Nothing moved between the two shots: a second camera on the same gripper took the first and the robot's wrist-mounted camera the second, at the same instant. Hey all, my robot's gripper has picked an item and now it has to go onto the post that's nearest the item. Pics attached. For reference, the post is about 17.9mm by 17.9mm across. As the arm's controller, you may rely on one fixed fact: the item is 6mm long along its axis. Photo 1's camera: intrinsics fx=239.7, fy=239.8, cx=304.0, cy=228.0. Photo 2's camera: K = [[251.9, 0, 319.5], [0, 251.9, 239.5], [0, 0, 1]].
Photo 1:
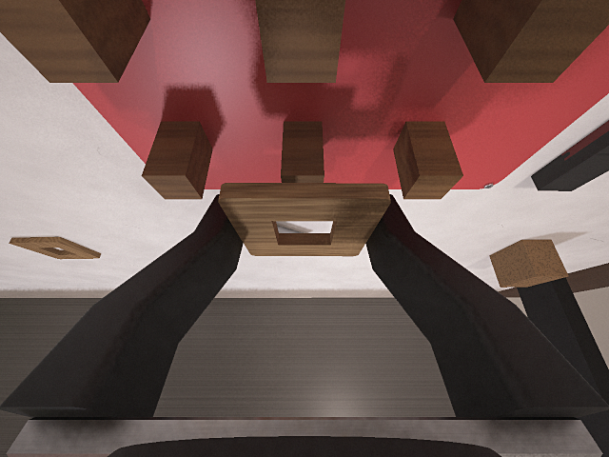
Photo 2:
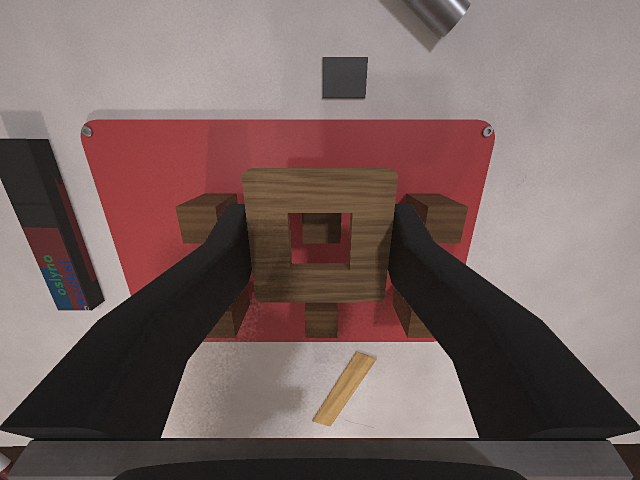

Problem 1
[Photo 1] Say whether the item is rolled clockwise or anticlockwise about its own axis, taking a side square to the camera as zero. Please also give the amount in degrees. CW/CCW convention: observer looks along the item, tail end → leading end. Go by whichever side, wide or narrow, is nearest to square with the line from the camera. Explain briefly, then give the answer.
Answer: Across its leading end, its midline runs from (239, 221) to (369, 221)
Square to the camera, that would run from (239, 221) to (369, 221)
So it's rolled about 0°
=> 0°
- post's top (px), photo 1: (302, 188)
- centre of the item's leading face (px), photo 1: (304, 221)
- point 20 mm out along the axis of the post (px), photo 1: (302, 229)
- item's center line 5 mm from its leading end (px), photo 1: (304, 232)
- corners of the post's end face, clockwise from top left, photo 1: (280, 175), (324, 175), (321, 199), (283, 199)
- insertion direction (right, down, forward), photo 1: [0.00, -0.90, 0.43]
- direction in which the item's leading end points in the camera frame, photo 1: [0.00, -0.90, 0.43]
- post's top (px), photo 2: (321, 225)
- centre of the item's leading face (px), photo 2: (319, 237)
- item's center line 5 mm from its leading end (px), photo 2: (320, 242)
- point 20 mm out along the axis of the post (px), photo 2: (322, 241)
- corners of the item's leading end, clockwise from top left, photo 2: (245, 168), (394, 167), (380, 294), (258, 294)
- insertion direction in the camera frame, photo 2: [0.00, -0.37, 0.93]
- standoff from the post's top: 16.1 mm
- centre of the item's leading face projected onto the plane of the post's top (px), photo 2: (319, 224)
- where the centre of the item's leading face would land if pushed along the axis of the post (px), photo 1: (304, 188)
